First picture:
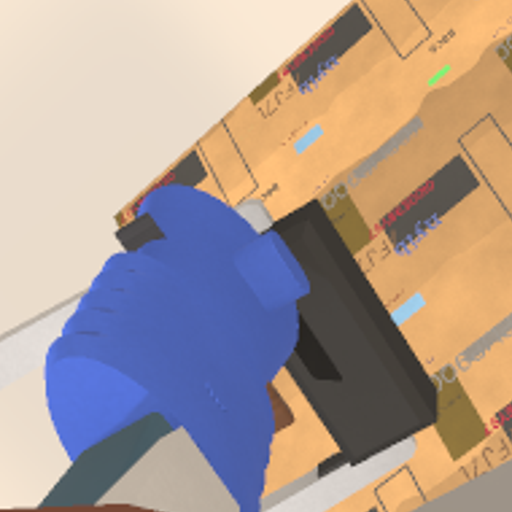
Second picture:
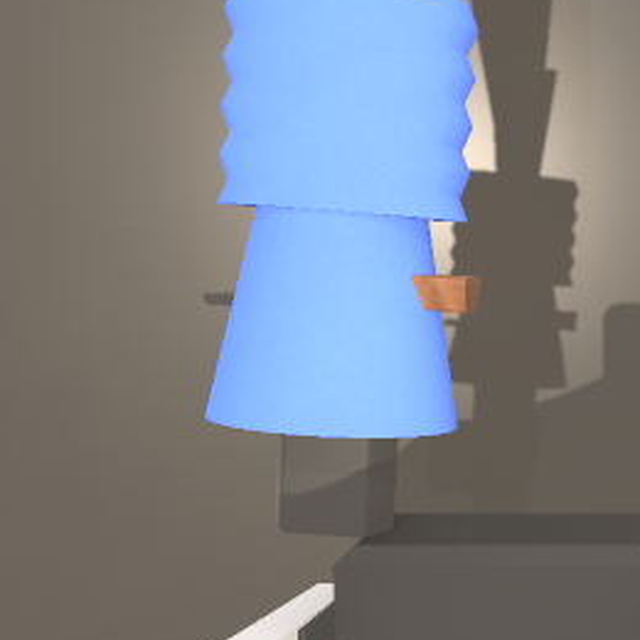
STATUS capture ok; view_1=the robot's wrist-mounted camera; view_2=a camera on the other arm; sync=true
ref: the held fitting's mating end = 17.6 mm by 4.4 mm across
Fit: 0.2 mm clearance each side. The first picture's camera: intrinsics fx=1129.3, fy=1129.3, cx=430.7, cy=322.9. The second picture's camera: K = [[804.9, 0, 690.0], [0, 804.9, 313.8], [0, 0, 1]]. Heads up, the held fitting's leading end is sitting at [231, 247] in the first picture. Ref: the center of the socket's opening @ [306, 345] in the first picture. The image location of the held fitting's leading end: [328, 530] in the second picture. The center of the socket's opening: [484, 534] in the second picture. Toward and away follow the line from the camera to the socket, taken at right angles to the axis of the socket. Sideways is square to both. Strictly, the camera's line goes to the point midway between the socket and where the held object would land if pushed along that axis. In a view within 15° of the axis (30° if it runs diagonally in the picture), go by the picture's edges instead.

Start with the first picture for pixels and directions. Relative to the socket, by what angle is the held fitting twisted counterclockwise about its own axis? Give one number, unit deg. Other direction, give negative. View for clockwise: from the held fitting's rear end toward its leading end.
0

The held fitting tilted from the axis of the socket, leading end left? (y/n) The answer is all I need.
Yes

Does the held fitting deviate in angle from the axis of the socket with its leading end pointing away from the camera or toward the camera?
Toward

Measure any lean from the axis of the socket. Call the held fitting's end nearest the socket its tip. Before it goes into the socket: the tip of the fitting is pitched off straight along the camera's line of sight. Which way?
Toward the lens

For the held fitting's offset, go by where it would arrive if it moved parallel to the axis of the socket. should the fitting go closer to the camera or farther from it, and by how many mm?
farther from the camera, 11.7 mm

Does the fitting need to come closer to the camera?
No.

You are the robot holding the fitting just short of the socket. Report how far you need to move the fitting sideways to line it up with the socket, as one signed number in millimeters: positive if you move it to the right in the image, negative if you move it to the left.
+19.2 mm

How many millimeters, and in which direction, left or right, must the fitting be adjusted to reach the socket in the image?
19.2 mm, right
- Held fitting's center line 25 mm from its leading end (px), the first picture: [211, 300]
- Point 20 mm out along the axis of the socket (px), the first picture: [293, 389]
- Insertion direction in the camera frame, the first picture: [0.00, -0.34, 0.94]
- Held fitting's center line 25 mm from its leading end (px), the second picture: [336, 360]
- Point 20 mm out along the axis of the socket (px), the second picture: [481, 400]
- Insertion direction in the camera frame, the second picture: [0.00, 1.00, 0.07]
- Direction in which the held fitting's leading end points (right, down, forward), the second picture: [-0.07, 1.00, 0.06]
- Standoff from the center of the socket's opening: 1.0 mm
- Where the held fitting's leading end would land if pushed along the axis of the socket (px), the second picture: [328, 537]
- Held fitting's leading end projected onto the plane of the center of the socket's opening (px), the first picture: [232, 245]
